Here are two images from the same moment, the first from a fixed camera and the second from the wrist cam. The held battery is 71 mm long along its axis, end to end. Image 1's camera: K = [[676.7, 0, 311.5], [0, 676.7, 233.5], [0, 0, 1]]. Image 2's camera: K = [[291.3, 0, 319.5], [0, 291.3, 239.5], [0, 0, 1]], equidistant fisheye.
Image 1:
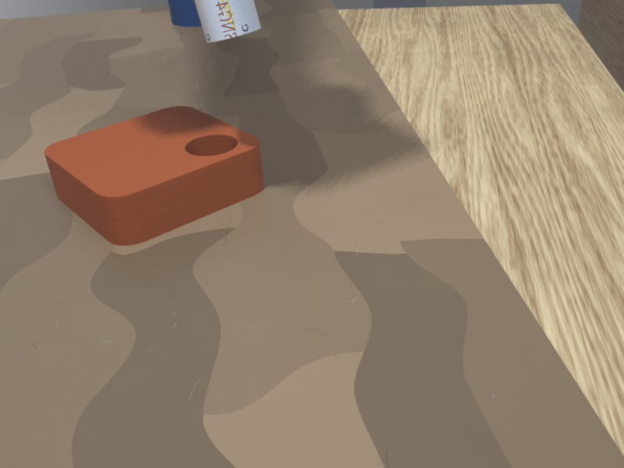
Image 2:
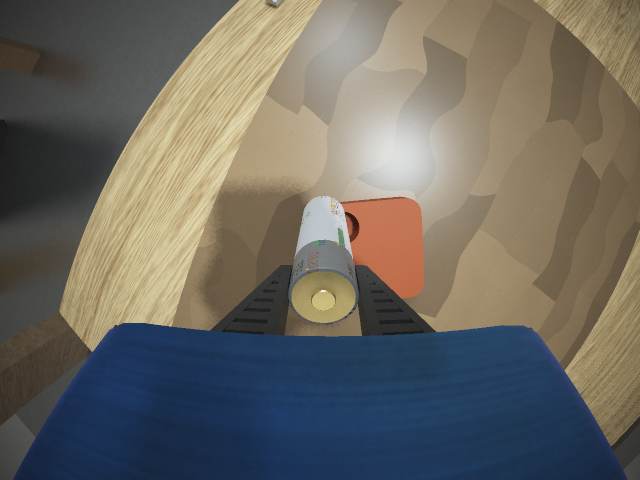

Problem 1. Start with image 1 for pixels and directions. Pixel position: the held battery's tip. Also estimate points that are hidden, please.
(234, 36)

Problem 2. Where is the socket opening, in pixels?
(211, 145)

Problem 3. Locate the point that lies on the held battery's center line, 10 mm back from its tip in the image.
(226, 8)

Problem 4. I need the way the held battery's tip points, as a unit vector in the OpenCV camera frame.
[0.24, 0.90, 0.36]

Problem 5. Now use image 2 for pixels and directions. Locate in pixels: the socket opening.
(343, 228)

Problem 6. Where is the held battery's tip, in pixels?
(323, 215)

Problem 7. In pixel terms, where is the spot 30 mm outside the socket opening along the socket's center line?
(342, 236)

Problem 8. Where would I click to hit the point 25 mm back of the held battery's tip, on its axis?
(323, 235)

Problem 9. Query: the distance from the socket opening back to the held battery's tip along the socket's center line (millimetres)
46.0

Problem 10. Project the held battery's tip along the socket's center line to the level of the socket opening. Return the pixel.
(328, 207)

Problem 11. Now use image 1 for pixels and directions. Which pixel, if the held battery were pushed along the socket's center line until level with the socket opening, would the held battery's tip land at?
(247, 148)

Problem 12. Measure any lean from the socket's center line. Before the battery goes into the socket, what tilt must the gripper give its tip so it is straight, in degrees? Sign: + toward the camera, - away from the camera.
-11°

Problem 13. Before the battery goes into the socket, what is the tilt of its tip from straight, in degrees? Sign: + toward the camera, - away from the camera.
+11°

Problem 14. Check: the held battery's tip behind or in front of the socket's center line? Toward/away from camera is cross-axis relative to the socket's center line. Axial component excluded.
in front

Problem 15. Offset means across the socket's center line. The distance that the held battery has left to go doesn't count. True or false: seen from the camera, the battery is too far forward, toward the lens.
True

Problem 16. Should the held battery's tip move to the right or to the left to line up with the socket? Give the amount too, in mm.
14.5 mm left

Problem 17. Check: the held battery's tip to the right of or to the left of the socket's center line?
right

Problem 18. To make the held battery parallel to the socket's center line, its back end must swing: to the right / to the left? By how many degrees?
9° right

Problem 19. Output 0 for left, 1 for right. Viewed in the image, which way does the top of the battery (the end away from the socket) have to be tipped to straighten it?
1

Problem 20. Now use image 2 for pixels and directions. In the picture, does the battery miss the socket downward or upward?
It misses upward in the picture.
